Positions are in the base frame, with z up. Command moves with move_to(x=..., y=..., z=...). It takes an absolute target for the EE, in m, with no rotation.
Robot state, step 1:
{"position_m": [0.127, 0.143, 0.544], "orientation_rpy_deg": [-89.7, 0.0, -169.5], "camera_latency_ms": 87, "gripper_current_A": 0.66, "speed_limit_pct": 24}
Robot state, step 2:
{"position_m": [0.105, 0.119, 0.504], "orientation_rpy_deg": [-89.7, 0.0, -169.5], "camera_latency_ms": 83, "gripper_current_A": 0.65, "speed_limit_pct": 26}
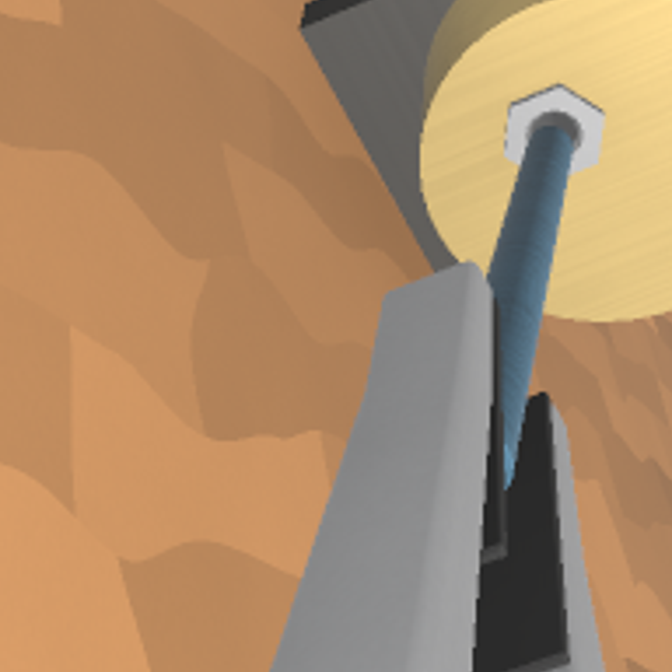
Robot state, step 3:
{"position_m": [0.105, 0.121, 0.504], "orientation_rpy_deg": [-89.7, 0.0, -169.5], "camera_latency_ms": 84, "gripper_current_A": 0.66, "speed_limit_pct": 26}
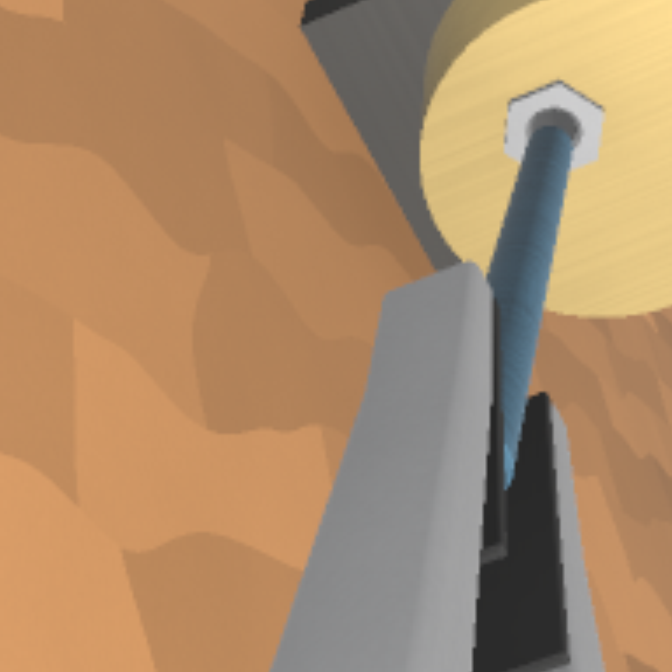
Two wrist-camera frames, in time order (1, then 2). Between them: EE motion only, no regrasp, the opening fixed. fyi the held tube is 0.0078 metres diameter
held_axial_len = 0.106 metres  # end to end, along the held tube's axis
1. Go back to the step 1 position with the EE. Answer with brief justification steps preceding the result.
Now at [0.105, 0.121, 0.504]
Move by [0.022, 0.022, 0.040]
x: 0.105 + 0.022 = 0.127
y: 0.121 + 0.022 = 0.143
z: 0.504 + 0.040 = 0.544
Answer: move_to(x=0.127, y=0.143, z=0.544)
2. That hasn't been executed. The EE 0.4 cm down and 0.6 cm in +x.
move_to(x=0.111, y=0.121, z=0.500)
